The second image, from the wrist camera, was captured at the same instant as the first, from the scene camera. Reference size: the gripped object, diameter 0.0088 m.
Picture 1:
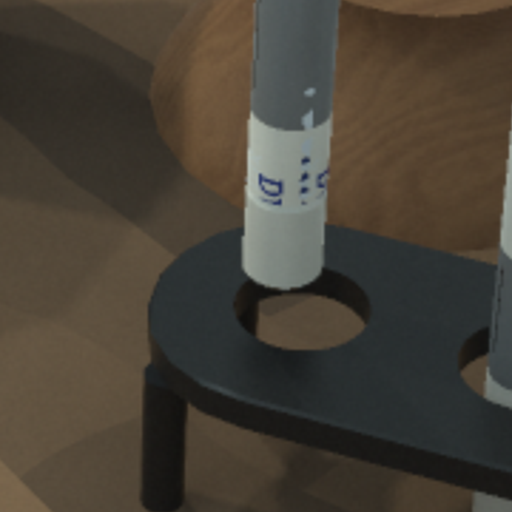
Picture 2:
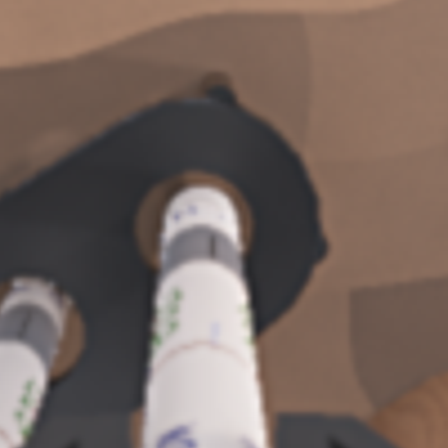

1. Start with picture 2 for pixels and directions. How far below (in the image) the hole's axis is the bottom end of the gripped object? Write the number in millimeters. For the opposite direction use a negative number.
-2.6
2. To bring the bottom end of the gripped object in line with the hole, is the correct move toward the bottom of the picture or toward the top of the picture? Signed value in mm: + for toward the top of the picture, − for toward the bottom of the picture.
-2.6
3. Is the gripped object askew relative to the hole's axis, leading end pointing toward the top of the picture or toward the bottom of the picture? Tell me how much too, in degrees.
0.0 degrees
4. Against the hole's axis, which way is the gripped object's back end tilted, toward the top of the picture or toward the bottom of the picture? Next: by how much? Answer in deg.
0.0 degrees
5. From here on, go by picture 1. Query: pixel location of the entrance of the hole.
x=302, y=306
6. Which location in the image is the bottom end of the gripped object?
x=282, y=270
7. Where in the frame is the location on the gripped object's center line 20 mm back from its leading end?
x=290, y=122
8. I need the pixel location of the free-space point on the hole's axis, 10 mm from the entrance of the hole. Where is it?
x=306, y=235
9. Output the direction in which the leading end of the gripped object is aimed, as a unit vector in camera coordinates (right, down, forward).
[-0.08, 0.85, 0.52]
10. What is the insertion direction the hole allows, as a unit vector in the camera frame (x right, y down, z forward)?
[-0.07, 0.85, 0.52]
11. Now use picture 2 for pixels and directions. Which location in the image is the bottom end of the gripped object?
x=200, y=220
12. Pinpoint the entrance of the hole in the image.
x=194, y=230
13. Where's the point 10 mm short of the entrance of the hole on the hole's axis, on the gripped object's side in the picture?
x=194, y=248
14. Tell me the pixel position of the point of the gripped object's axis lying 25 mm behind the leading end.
x=201, y=270
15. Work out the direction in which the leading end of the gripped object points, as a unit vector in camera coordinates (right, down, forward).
[0.01, -0.06, 1.00]
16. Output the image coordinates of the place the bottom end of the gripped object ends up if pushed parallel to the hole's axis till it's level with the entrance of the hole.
x=200, y=211
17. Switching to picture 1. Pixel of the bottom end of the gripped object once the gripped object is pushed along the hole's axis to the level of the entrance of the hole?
x=279, y=311
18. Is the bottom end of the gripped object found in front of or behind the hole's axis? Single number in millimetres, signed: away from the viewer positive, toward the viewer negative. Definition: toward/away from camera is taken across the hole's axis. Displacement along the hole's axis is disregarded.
-1.0
